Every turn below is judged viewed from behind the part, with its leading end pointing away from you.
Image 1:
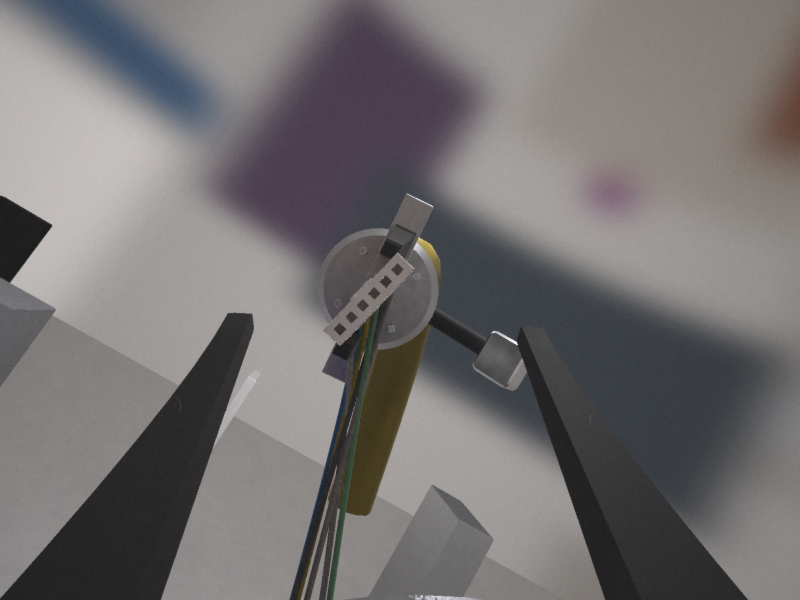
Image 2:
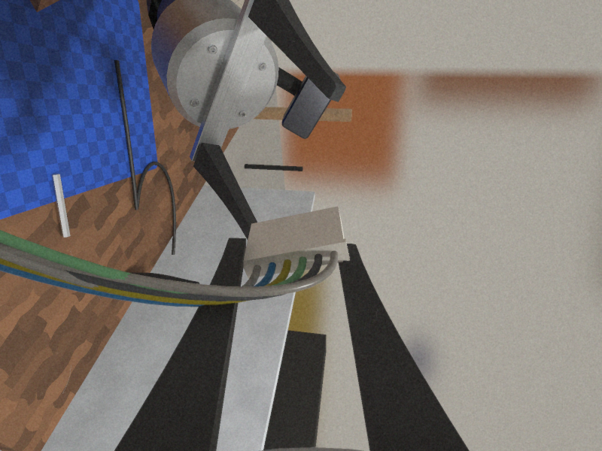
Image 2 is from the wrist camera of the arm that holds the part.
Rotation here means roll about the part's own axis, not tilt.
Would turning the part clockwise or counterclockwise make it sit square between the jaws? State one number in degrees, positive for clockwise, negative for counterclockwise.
+18.4
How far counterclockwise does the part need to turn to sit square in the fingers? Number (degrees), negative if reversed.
-18.4
